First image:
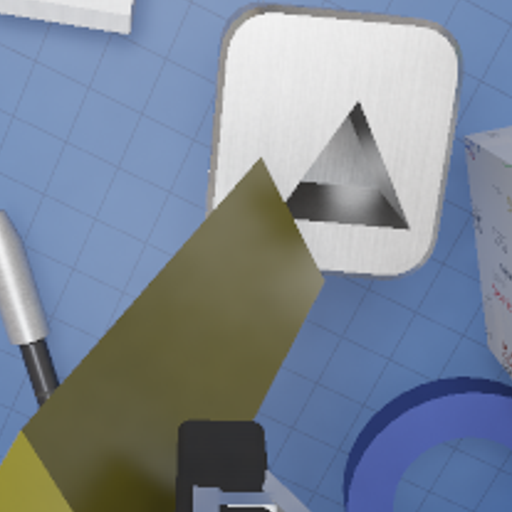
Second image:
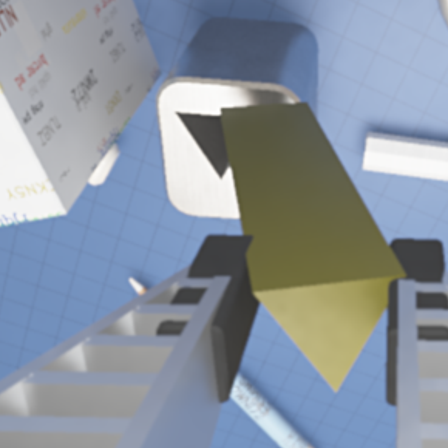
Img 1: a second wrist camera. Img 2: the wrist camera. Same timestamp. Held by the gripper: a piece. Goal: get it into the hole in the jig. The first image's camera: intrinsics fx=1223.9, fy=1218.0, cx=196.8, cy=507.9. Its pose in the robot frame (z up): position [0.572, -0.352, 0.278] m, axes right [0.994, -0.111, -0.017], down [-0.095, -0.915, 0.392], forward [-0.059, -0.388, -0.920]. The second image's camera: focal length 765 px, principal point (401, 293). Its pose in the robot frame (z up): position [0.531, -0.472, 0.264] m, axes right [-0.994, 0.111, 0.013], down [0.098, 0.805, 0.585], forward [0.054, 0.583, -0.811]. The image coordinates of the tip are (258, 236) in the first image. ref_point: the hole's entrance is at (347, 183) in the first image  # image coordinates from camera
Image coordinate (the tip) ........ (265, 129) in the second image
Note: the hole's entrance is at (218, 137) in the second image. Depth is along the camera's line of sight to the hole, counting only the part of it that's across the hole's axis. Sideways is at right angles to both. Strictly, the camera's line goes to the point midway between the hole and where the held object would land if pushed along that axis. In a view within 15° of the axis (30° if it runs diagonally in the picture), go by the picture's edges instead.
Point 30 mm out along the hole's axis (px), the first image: (366, 212)

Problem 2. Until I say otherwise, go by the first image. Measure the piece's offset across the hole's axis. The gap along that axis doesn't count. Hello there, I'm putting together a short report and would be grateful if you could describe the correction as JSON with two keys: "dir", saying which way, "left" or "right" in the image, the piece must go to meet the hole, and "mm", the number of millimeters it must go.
{"dir": "right", "mm": 16}

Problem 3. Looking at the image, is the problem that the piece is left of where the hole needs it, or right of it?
It's left of it.
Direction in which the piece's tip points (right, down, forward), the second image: [-0.25, -0.47, 0.85]
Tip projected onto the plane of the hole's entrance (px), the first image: (256, 224)

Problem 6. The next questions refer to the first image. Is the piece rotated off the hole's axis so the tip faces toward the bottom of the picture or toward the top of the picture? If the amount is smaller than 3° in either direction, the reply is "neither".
Up
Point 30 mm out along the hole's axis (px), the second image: (197, 186)
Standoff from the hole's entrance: 11 mm
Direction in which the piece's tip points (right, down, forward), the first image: [0.25, -0.48, 0.84]
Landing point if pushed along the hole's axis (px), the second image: (270, 113)
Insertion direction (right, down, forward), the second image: [-0.01, -0.58, 0.81]

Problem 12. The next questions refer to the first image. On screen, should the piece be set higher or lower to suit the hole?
higher

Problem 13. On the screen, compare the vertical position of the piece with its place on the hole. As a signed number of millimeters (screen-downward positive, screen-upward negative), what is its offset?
+7 mm
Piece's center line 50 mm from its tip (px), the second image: (288, 195)

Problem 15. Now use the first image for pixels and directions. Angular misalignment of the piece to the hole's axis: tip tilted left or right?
Right

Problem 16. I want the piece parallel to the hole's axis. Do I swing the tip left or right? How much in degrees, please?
Left, 14°

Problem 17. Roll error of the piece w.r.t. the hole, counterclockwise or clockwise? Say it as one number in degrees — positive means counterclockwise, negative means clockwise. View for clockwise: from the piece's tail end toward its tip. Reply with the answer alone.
4

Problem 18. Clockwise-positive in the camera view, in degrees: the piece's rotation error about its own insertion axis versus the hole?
-4°
